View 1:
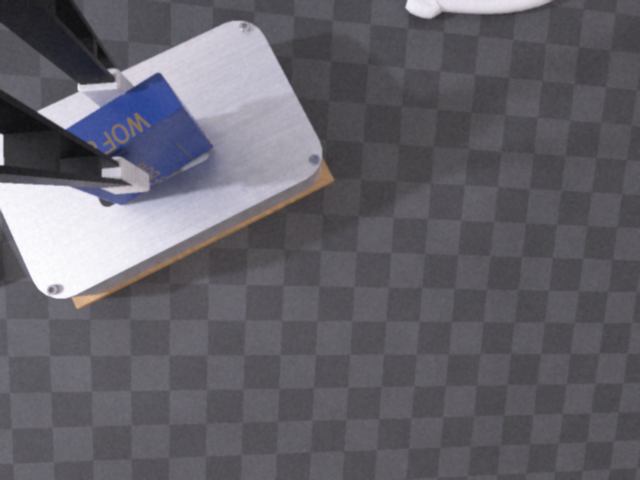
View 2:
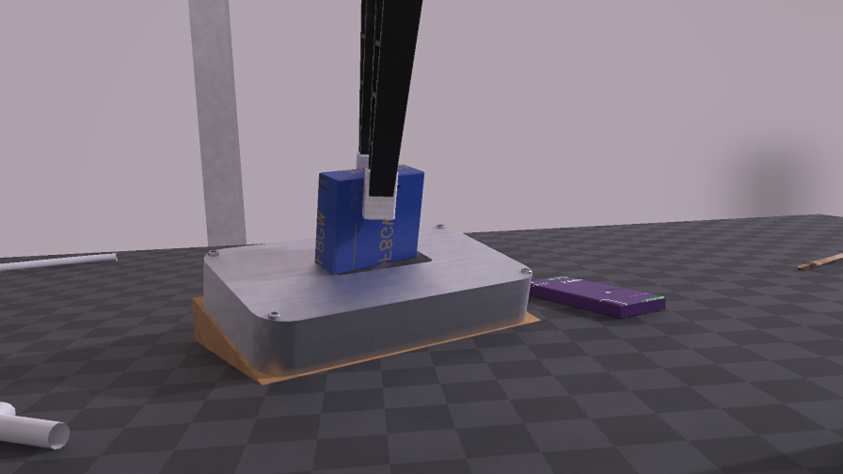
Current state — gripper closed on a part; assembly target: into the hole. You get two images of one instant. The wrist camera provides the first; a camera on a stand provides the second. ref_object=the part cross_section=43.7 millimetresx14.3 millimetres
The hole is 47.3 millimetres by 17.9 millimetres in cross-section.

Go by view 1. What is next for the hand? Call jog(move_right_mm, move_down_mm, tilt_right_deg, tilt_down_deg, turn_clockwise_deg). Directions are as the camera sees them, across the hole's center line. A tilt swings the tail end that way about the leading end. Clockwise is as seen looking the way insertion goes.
jog(-4.1, 0.5, 0, 0, 7)

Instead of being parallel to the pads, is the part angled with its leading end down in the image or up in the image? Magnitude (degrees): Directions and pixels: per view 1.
0°

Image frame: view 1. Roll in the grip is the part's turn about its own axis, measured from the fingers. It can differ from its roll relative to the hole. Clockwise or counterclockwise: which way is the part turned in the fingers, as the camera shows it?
counterclockwise

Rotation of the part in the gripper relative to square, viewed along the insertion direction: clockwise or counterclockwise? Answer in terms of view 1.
Counterclockwise
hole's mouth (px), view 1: (148, 163)
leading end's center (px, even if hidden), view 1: (158, 162)
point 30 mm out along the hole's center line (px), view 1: (110, 137)
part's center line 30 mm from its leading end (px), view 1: (122, 135)
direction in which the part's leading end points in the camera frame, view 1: [-0.02, 0.09, 1.00]
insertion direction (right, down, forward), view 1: [-0.02, 0.09, 1.00]
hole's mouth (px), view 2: (376, 260)
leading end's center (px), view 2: (367, 260)
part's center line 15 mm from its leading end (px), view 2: (369, 226)
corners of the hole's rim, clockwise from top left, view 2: (316, 260), (412, 247), (434, 261), (336, 275)
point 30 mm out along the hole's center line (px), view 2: (382, 191)
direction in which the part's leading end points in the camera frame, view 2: [-0.09, 0.94, 0.32]
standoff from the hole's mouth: 0.1 mm
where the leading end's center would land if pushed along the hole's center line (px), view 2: (367, 260)
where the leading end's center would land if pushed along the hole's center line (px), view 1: (158, 162)
